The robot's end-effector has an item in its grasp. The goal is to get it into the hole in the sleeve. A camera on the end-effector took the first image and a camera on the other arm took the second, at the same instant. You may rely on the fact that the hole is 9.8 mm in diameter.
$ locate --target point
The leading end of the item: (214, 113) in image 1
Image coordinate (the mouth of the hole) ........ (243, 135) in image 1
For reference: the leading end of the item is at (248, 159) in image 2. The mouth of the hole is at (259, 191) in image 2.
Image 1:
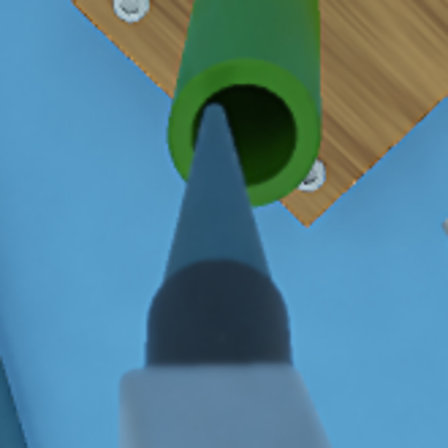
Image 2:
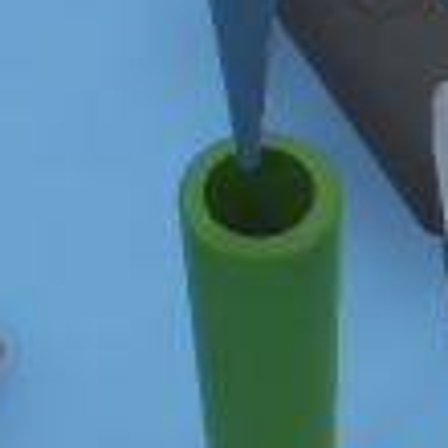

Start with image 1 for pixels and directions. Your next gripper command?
Tilt the item's back end 2.8° to the left and 2.2° nearer to the camera, pivoting on its leading end. Shift the item 3 mm to the right and 2 mm further from the camera. Then slide it straight in.
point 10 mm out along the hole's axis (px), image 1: (240, 166)
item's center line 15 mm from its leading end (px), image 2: (244, 54)
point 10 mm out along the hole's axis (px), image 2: (255, 118)
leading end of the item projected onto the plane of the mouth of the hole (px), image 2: (248, 161)
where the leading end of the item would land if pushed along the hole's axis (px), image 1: (214, 113)
